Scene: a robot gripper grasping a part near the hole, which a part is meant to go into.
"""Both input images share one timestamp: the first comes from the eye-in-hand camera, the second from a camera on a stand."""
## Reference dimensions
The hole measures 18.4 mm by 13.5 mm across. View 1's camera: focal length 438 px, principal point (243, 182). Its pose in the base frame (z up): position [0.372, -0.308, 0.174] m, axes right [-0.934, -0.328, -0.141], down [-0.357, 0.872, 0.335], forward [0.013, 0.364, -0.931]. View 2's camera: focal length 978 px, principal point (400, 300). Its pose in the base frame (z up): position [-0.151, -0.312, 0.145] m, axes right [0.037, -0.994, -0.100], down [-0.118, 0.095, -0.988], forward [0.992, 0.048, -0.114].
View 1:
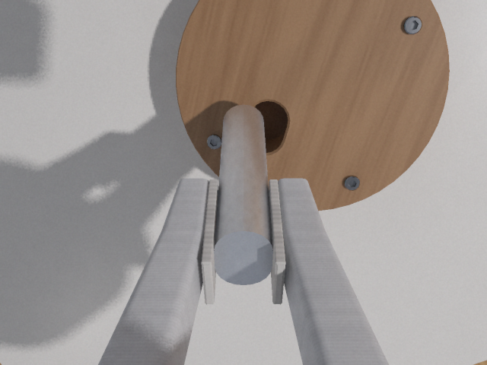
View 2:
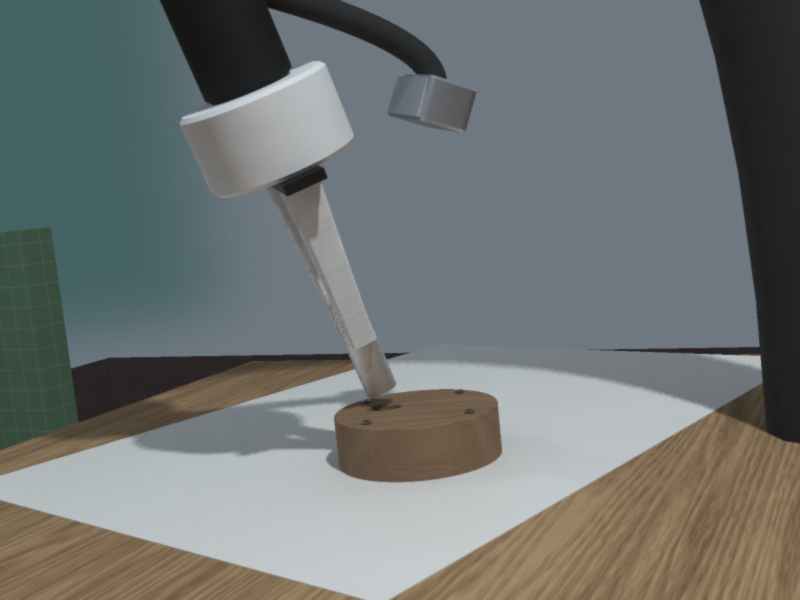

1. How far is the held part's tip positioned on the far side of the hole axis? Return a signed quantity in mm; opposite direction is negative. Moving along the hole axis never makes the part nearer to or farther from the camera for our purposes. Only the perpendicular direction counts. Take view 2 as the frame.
6.6
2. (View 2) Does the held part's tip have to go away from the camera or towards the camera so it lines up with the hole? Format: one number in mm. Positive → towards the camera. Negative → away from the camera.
6.6
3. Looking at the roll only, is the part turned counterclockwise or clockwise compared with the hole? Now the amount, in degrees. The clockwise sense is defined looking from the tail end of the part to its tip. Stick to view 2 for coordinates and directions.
Counterclockwise, 13.6 degrees
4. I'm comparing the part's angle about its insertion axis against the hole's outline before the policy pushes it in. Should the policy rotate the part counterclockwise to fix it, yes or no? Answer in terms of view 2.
No.
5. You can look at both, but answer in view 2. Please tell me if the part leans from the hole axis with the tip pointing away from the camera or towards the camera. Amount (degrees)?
Away, 12.7 degrees
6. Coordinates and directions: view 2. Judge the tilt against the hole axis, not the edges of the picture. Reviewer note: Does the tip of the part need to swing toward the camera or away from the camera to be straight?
The tip needs to swing 12.7° toward the camera.
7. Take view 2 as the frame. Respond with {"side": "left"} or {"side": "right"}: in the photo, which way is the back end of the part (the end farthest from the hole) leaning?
{"side": "left"}
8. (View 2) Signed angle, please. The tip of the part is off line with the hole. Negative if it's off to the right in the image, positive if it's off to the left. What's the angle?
-15.9°
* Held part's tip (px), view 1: (243, 129)
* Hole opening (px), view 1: (265, 128)
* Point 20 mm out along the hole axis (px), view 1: (259, 142)
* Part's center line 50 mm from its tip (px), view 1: (243, 241)
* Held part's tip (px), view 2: (381, 389)
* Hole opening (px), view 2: (384, 407)
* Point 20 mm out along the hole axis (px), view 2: (380, 371)
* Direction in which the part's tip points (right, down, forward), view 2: [0.36, 0.88, 0.32]
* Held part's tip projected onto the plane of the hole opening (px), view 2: (383, 404)
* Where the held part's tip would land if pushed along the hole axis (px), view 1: (247, 123)
